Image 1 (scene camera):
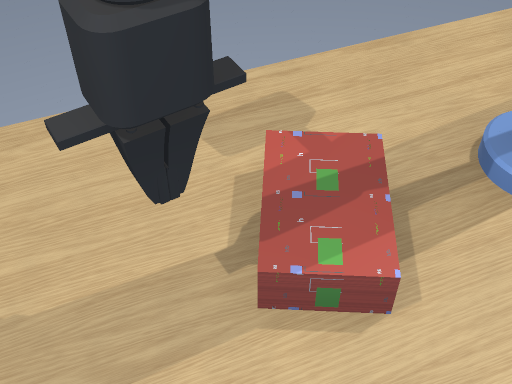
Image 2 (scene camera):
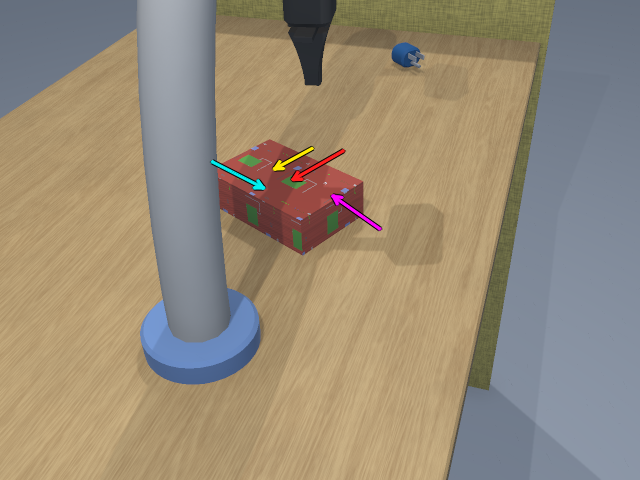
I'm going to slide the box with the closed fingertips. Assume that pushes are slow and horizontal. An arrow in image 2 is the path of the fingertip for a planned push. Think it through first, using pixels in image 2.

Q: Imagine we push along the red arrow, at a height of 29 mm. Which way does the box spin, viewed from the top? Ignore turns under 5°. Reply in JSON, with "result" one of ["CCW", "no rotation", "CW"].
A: Center of mass: [284, 193]
Path: [343, 150] to [292, 179]
The line of the push goes through the center of mass.
That leaves almost no lever to turn it.
Answer: {"result": "no rotation"}
